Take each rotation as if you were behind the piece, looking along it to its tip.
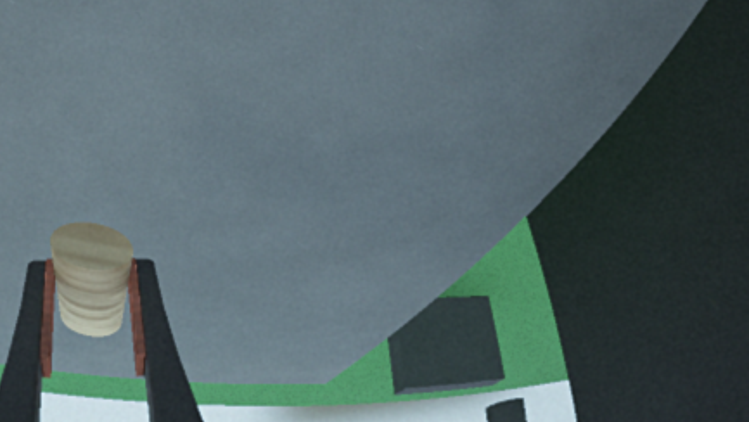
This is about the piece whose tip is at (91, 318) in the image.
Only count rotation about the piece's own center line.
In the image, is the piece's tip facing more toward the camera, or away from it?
Away
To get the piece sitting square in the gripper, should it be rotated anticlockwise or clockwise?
Anticlockwise
